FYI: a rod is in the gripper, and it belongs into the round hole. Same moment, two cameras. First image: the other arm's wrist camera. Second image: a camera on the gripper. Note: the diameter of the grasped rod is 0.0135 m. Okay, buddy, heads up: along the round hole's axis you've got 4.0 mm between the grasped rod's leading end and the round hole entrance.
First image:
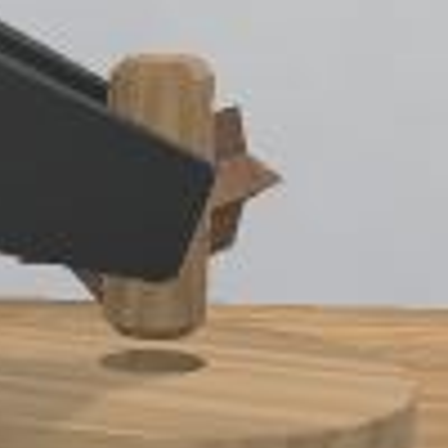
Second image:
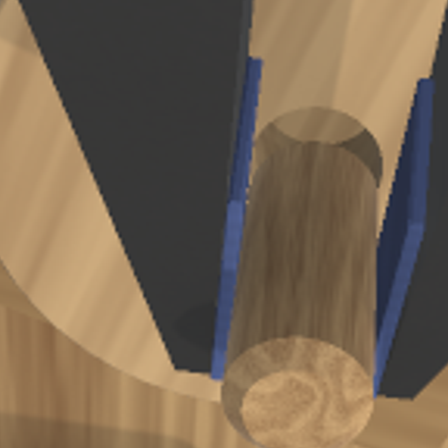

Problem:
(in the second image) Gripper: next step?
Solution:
It's lined up and straight, so slide it straight in.
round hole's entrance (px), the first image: (152, 361)
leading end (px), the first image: (154, 332)
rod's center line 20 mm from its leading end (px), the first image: (158, 183)
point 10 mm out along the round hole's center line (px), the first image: (154, 288)
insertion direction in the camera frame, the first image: [0.00, 0.97, 0.23]
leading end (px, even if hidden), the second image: (313, 189)
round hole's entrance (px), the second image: (315, 168)
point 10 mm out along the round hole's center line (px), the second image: (311, 220)
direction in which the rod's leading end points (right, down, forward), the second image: [0.10, -0.69, 0.71]
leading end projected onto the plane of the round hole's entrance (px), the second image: (315, 169)
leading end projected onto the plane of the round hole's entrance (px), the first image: (153, 361)
